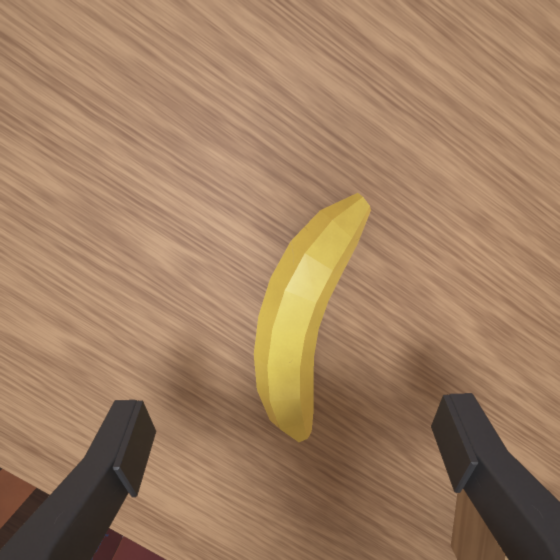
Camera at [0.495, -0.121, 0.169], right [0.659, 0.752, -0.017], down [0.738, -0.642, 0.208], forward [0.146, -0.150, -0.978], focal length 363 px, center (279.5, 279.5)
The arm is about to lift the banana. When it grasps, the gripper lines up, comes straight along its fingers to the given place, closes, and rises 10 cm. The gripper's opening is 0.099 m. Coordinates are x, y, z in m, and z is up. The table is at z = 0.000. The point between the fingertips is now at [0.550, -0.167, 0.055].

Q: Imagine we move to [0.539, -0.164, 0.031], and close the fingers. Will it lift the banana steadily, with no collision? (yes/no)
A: no

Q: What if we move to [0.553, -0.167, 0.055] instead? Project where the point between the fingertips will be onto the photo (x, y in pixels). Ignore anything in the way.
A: [296, 416]
